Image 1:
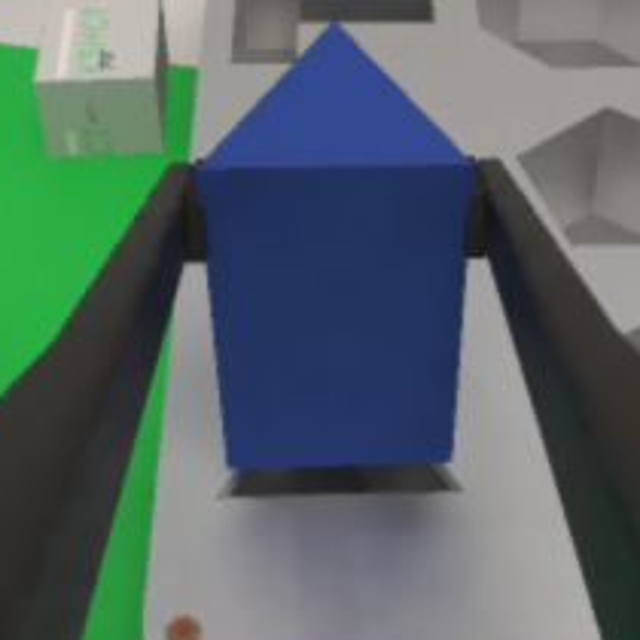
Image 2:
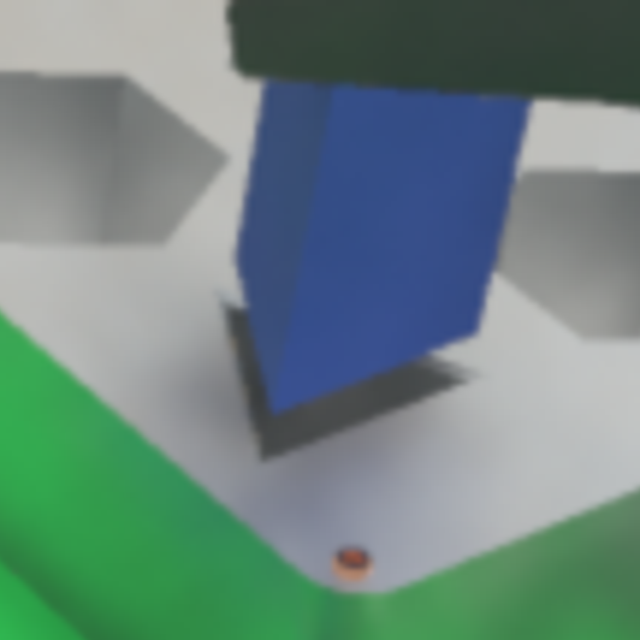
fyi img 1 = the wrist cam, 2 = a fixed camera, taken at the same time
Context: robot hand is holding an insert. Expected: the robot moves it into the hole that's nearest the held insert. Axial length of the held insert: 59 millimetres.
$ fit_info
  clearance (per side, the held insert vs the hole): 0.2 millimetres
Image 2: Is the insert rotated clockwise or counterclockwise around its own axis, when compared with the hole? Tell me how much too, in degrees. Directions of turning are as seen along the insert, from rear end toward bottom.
0 deg
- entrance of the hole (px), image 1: (339, 435)
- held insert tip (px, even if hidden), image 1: (339, 415)
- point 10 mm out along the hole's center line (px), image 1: (339, 393)
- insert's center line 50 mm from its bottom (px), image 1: (336, 163)
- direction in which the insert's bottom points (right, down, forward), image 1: [-0.03, 0.75, 0.66]
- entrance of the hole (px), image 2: (320, 373)
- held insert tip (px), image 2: (327, 339)
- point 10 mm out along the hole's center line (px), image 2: (335, 300)
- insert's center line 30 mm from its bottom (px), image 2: (372, 108)
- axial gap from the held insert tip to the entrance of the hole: 4.7 mm
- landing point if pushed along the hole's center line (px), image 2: (320, 373)
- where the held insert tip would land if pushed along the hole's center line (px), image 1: (339, 435)
